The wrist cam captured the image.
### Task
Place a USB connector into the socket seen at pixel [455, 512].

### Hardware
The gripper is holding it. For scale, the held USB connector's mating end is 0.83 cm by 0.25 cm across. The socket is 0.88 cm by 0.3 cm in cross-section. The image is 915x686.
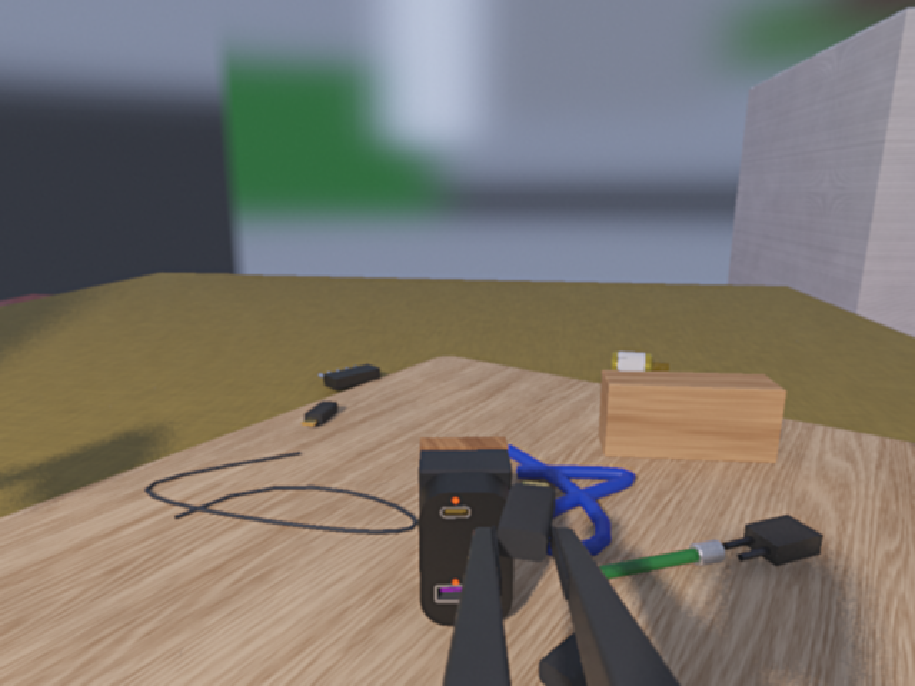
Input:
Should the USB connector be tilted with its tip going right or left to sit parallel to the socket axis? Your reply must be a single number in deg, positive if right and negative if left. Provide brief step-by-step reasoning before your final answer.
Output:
Tip at (536, 485)
30 mm back along its center line: (521, 541)
If it were straight, that would be at (554, 544)
The difference has a component of 31.2 px left
At about 4.1 px/mm, that's 31.2 / 4.1 = 7.6 mm
Its tail end leans asin(7.6 / 30) = 15° that way, so its tip points right
Final answer: -15
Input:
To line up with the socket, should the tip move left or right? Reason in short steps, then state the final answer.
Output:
Tip at (536, 485), socket at (455, 512)
Gap along the axis ≈ 12.5 mm
Pushed straight in, it lands at (530, 466)
Its miss has a component of 80.7 px right
Scale that way ≈ 3.17 px/mm
Offset = 80.7 / 3.17 = 25.5 mm
Final answer: left
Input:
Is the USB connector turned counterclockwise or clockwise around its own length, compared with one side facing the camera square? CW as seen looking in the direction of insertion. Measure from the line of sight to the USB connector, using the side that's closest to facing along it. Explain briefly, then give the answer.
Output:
Across its tip, its midline runs from (522, 484) to (550, 487)
Square to the camera, that would run from (522, 481) to (549, 489)
So it's rolled about 11° counterclockwise
Final answer: counterclockwise
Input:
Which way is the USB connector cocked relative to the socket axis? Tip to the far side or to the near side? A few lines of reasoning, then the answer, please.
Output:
If it were straight, the USB connector would be seen about 29° from end-on
It's seen about 27° from end-on
Its tail end leans 29 - 27 = 2° to the near side, so its tip points to the far side
Final answer: far side
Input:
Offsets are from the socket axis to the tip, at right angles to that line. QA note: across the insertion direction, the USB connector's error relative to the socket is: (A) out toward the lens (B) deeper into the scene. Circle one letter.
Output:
A
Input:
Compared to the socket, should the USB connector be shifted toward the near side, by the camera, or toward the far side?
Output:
Toward the far side, 11.7 mm.
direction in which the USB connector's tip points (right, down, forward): [0.24, -0.23, 0.94]
